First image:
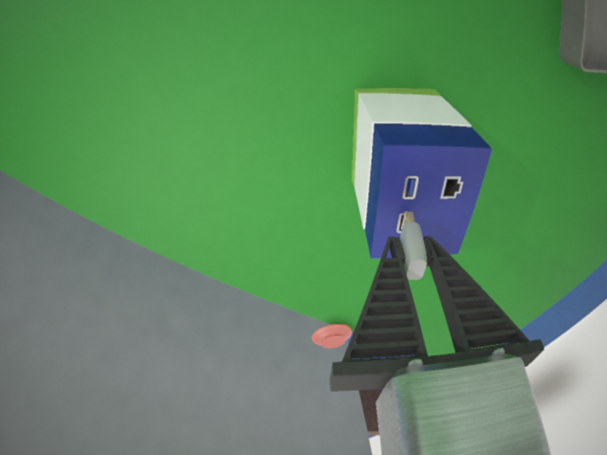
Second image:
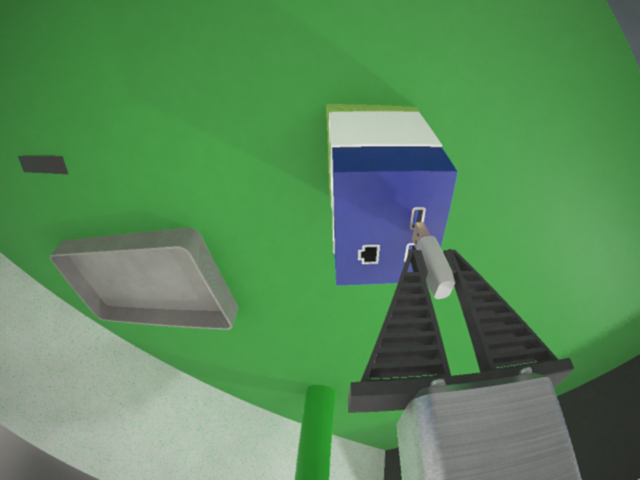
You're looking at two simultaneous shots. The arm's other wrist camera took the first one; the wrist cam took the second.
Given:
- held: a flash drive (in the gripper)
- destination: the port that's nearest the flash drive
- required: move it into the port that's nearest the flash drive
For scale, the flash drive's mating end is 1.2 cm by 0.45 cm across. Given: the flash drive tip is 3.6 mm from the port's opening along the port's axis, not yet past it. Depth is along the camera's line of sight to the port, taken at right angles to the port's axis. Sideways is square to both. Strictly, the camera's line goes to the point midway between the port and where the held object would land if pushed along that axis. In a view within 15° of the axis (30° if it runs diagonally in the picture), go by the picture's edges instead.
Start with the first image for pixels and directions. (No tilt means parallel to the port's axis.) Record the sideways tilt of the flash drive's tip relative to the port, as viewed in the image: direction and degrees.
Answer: Right, 5°
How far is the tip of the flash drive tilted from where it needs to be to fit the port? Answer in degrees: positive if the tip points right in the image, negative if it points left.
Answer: +5°
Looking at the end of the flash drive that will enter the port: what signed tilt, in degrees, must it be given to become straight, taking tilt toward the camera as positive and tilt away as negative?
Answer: 7°
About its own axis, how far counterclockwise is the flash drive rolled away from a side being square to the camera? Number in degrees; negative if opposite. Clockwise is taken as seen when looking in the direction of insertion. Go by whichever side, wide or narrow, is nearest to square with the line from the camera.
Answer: -20
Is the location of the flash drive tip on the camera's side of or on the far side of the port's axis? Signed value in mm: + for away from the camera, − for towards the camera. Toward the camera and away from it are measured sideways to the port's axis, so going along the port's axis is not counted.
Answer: -5
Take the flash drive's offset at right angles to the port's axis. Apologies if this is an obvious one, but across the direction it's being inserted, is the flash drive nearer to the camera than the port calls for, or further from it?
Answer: nearer
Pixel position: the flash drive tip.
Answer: [407, 220]
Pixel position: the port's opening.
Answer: [403, 223]
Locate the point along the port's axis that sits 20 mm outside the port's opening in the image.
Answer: [412, 247]
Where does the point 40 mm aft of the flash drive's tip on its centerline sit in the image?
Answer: [416, 269]
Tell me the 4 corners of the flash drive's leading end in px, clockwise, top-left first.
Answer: [405, 211], [412, 211], [408, 228], [401, 228]
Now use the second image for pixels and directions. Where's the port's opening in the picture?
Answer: [417, 218]
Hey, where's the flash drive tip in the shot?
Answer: [417, 230]
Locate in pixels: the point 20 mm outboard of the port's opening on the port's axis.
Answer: [426, 243]
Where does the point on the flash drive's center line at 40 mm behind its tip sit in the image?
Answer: [444, 289]
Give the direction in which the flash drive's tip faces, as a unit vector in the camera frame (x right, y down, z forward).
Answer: [-0.13, -0.69, 0.71]
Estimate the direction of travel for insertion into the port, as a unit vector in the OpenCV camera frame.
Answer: [0.00, -0.66, 0.76]
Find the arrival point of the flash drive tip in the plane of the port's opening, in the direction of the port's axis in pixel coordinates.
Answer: [416, 226]
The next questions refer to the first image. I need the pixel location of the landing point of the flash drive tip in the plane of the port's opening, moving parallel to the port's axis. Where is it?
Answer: [405, 216]
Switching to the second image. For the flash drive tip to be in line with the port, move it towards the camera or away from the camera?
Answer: Towards
